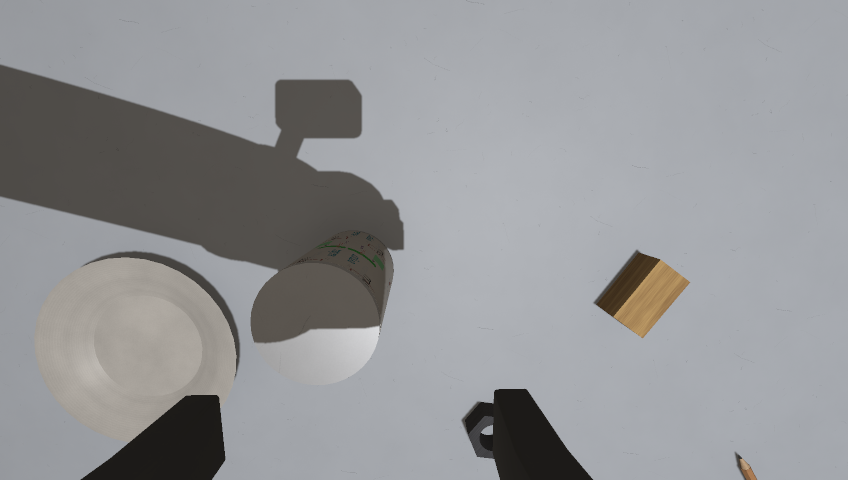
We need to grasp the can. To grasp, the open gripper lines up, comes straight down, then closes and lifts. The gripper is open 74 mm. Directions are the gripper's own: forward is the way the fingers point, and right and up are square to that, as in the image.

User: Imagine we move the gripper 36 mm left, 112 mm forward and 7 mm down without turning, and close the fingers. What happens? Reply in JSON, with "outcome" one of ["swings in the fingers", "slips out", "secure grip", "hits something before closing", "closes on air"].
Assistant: {"outcome": "secure grip"}
